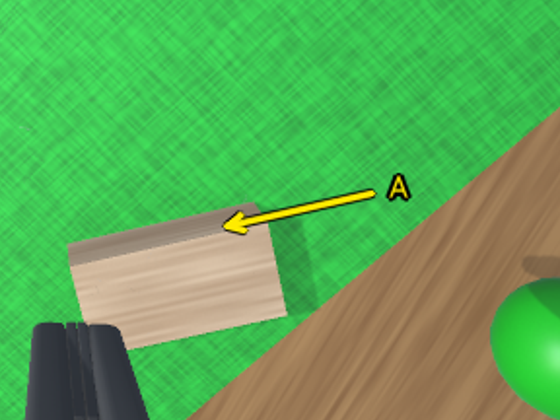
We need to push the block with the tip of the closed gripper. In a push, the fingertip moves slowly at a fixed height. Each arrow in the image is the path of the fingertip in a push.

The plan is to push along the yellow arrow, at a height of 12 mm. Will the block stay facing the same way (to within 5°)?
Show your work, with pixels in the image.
The push goes from (372, 193) to (227, 226).
In the image, it goes mostly left.
The center of mass is at (174, 278). Projected to the push's height, it's at (175, 283).
The push's line passes above the center of mass.
Pushing left, above the center of mass, turns it counterclockwise.
Answer: No.
